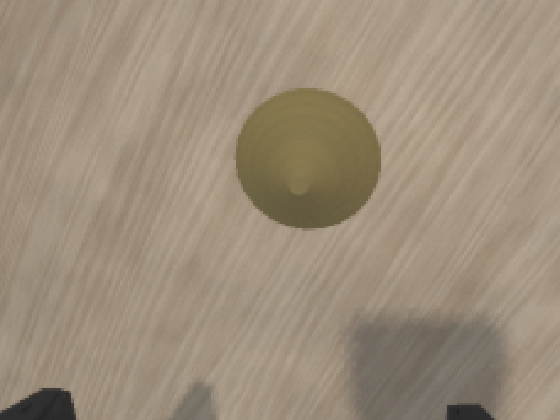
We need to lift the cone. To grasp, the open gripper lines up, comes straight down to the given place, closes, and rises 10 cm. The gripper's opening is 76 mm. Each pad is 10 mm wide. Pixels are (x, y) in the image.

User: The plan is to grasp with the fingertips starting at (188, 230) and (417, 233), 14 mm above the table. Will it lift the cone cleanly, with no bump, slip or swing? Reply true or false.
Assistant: false
